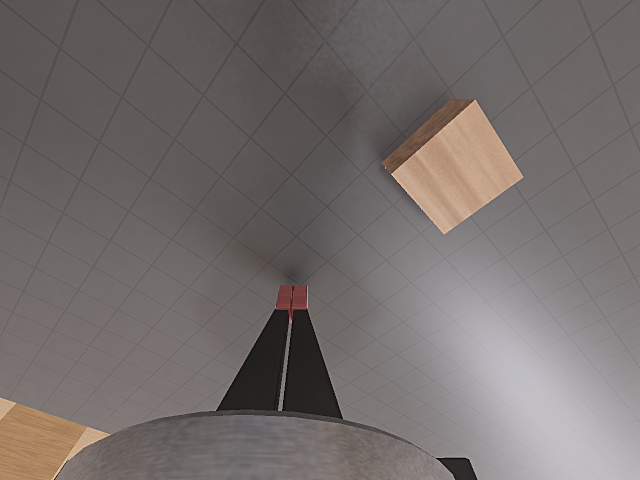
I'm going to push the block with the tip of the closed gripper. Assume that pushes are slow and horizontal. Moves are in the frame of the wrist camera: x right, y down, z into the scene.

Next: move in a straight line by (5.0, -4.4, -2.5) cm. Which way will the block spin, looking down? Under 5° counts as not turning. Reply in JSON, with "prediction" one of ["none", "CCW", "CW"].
{"prediction": "none"}
